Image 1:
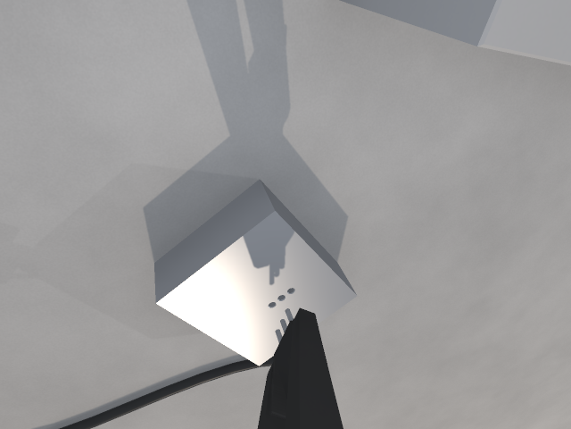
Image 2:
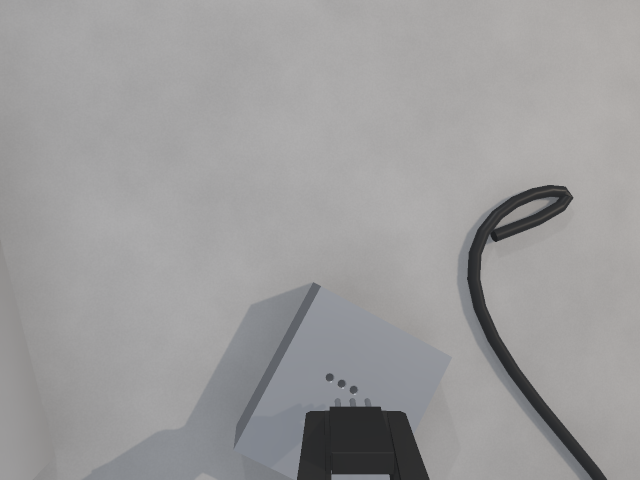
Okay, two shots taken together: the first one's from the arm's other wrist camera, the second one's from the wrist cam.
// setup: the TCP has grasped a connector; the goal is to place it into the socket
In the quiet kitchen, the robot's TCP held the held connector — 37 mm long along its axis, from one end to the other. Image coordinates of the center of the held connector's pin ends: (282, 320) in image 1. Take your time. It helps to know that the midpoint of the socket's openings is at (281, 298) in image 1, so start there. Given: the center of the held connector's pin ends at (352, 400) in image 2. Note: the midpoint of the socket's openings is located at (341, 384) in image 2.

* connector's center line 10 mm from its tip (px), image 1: (288, 337)
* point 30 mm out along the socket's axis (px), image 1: (304, 357)
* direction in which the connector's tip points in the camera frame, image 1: [-0.24, -0.40, 0.88]
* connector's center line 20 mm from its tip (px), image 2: (357, 430)
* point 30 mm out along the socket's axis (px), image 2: (360, 412)
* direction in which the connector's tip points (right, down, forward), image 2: [0.00, -0.08, 1.00]
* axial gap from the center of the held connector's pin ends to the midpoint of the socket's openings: 11.6 mm
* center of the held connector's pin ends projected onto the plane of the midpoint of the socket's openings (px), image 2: (345, 390)
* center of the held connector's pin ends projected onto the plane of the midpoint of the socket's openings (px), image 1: (274, 300)
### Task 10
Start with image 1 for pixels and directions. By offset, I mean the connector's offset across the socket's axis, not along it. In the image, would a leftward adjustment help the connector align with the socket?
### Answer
No
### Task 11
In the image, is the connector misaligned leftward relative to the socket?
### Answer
Yes
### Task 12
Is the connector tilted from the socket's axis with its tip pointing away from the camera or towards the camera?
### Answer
away
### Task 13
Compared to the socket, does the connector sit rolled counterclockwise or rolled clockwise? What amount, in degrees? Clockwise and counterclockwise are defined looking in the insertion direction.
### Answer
29.0° counterclockwise
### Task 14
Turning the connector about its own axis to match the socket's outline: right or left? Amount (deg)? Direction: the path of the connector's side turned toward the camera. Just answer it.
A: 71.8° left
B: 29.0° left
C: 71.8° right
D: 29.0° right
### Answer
D
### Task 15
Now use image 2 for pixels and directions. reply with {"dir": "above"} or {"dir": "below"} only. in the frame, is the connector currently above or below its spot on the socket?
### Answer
{"dir": "below"}
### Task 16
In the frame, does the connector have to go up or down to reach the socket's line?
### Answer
It has to go up in the frame.
